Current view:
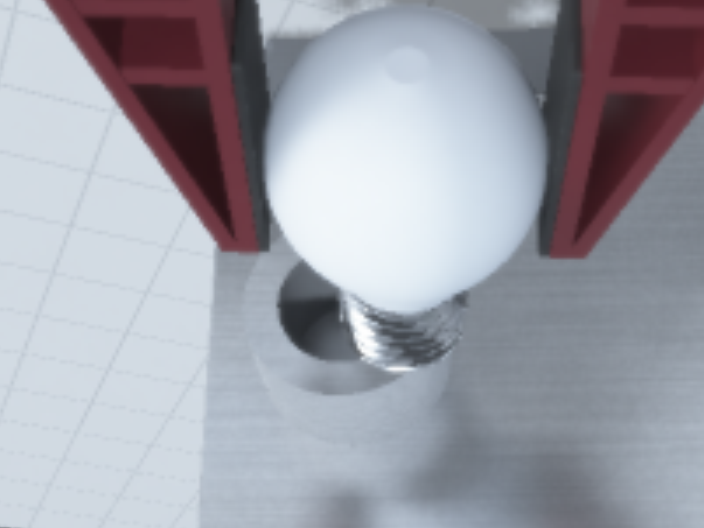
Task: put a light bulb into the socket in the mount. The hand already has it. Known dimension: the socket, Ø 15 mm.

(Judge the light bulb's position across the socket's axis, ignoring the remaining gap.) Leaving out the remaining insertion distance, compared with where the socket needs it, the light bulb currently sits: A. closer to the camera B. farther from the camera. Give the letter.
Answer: A

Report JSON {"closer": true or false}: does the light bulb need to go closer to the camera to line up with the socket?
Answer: {"closer": false}

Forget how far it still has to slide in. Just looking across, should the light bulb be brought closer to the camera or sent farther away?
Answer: farther away

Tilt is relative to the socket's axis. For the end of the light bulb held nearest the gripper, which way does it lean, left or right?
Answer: right

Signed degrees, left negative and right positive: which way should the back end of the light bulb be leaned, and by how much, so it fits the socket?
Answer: -5°

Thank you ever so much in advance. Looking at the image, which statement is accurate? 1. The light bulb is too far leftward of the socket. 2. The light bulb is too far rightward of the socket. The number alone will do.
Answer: 2
